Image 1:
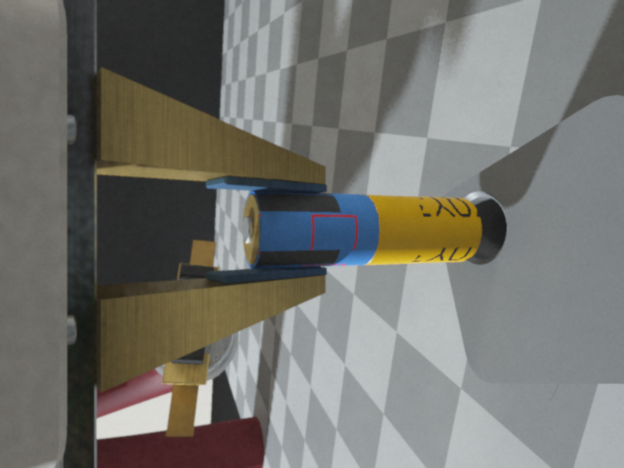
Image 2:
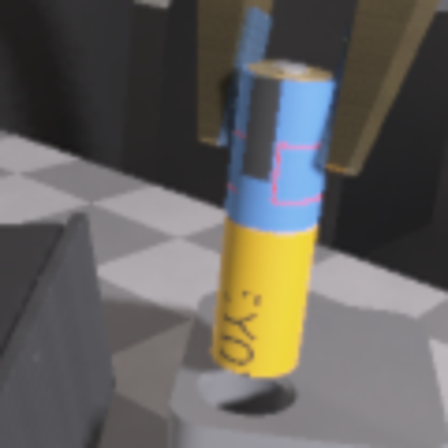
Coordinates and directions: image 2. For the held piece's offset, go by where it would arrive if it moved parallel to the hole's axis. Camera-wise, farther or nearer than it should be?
Farther

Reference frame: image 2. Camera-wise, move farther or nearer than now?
Nearer

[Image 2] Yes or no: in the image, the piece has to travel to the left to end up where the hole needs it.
Yes
